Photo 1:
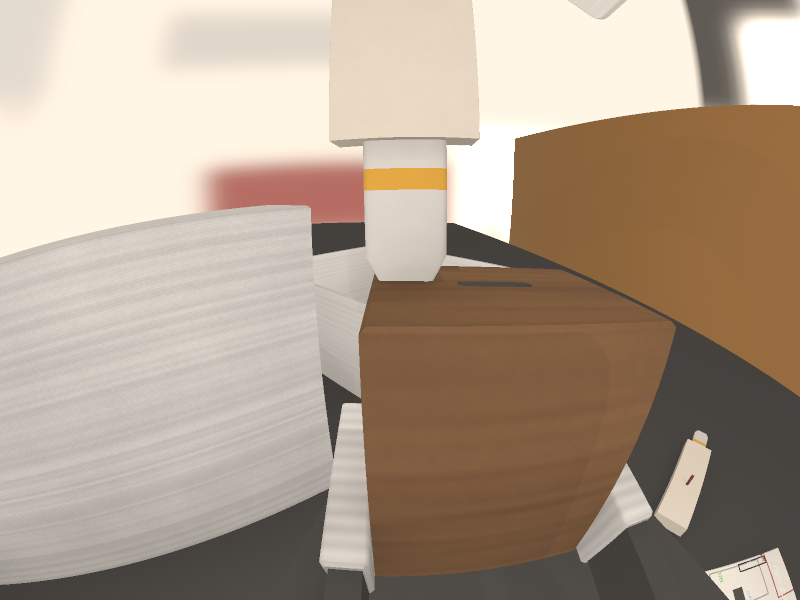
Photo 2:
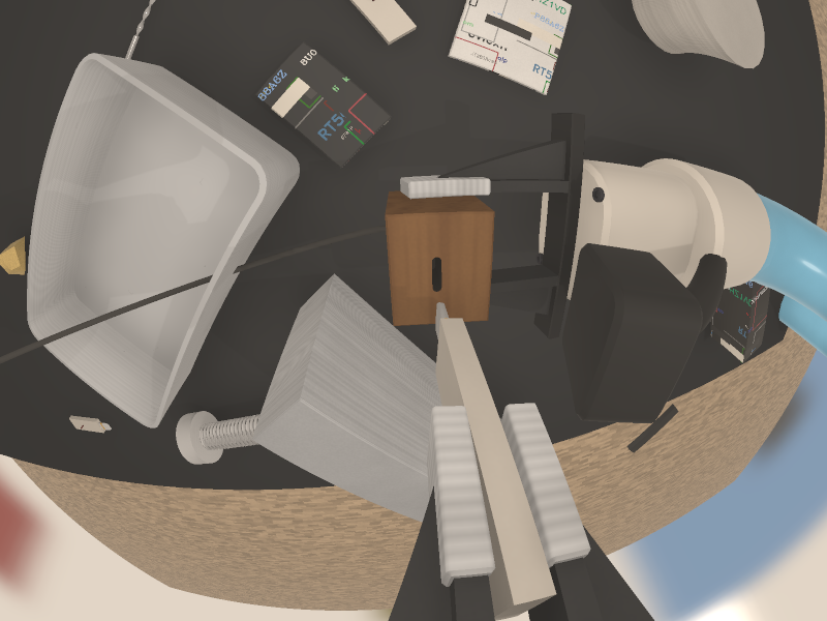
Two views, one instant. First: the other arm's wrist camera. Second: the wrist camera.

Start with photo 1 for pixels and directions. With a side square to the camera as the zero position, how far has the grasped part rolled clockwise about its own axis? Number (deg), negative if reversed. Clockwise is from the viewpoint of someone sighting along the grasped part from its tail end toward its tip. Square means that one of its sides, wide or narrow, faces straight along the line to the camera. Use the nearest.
2
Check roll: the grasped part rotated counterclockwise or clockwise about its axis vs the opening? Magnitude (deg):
Clockwise, 4°
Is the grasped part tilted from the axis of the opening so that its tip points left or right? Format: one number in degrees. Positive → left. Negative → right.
-1
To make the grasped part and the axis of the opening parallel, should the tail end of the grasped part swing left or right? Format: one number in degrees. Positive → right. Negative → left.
1
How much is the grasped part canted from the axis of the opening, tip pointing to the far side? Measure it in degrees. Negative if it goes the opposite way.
2
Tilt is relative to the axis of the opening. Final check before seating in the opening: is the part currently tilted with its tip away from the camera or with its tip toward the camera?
It is tilted with its tip 2° away from the camera.
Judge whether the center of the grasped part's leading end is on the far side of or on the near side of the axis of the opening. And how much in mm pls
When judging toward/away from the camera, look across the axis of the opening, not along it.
Near side, 2 mm
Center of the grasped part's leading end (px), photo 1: [406, 279]
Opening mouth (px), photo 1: [495, 284]
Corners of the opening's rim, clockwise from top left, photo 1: [455, 281], [527, 282], [535, 287], [459, 286]
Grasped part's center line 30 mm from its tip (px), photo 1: [402, 19]
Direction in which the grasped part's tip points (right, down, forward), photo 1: [0.01, 0.95, 0.32]
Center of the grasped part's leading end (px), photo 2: [438, 312]
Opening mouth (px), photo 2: [436, 274]
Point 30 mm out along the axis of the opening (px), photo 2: [455, 345]
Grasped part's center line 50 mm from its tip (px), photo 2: [485, 487]
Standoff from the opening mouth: 0 mm
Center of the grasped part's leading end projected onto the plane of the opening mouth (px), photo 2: [438, 311]
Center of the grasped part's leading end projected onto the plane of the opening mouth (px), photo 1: [405, 283]
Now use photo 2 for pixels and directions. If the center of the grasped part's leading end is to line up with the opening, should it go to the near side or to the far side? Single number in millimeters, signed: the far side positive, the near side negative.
-10
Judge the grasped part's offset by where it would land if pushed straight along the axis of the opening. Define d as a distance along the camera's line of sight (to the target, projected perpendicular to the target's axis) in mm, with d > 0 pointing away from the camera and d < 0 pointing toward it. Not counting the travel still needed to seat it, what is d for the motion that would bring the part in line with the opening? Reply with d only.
-10
